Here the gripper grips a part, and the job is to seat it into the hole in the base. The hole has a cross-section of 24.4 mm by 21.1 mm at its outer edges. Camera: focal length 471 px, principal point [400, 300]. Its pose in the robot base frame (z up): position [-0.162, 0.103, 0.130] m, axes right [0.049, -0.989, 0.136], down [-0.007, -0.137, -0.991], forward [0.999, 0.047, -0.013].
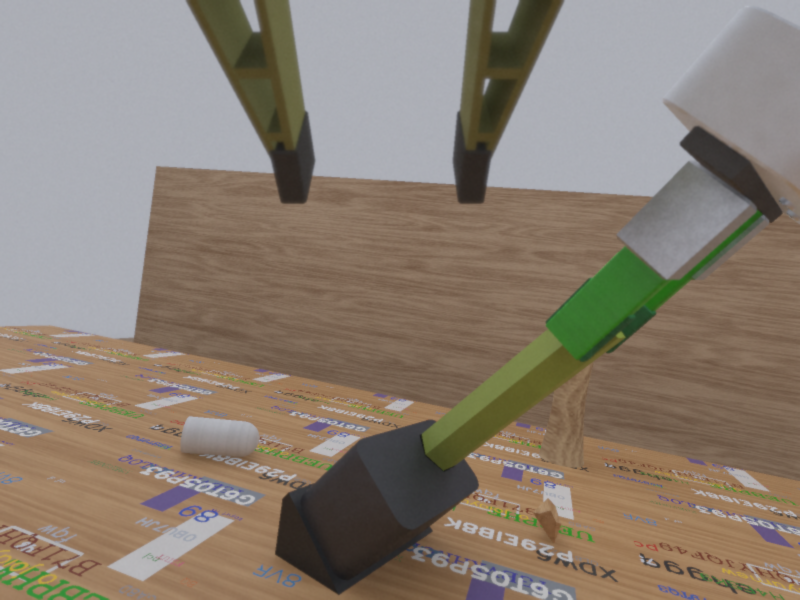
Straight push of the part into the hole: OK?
No. Swing the part's rear end 4° to the far side, pivoting on its leading end. Then guide it straight in.
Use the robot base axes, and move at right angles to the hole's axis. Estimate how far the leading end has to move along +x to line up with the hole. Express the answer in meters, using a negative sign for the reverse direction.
0.000
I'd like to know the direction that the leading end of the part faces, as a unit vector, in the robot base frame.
[0.40, 0.54, -0.74]
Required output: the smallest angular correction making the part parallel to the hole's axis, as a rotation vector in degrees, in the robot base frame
[-1, 4, 2]
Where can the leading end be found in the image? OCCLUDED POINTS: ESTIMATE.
[438, 449]
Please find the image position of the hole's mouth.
[437, 450]
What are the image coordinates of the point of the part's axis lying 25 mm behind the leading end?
[471, 423]
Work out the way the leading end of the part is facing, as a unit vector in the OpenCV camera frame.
[-0.62, 0.66, 0.44]
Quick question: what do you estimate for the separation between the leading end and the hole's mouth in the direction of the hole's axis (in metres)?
0.001
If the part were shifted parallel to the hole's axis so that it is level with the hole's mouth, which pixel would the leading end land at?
[437, 450]
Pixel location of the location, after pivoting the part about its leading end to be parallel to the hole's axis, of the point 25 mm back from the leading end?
[471, 421]
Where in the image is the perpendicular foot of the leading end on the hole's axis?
[438, 449]
